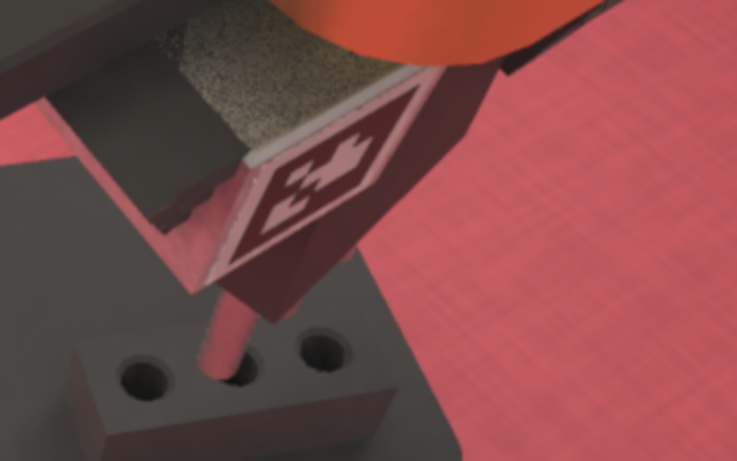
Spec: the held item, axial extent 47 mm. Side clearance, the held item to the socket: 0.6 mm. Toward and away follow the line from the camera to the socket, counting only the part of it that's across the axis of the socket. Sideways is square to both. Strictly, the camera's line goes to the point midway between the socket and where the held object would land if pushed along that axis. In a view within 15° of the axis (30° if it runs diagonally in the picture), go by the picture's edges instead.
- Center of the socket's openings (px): [235, 364]
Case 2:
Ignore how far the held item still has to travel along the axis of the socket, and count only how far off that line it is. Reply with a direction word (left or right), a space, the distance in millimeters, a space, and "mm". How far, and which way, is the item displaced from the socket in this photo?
right 2.4 mm
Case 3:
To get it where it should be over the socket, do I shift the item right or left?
left
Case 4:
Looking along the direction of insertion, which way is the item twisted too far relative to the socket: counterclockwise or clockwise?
counterclockwise
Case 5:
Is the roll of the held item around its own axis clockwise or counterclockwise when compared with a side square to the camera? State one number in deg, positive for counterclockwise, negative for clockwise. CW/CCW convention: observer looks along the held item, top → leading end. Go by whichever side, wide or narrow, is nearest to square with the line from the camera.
-18
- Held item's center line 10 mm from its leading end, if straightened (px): [297, 247]
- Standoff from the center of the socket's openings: 14.8 mm
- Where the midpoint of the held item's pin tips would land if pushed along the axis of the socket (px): [252, 375]
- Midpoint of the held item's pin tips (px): [278, 302]
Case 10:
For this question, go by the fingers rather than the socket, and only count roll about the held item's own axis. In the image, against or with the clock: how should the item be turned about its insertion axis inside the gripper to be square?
with the clock
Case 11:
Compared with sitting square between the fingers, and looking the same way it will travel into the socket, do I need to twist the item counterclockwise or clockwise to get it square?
clockwise
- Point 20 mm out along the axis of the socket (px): [270, 262]
